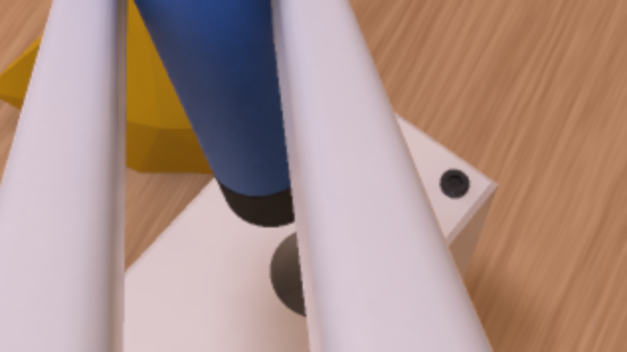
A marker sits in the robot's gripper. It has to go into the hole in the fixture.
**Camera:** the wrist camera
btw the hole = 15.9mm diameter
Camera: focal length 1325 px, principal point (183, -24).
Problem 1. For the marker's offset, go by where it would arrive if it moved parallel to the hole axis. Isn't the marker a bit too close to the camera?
No
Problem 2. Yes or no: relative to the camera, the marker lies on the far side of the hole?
Yes
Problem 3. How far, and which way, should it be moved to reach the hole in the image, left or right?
7.9 mm right
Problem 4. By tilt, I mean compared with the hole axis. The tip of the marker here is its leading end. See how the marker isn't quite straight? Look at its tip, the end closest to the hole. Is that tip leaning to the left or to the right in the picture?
Right
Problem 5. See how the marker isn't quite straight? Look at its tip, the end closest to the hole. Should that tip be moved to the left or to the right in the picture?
Left
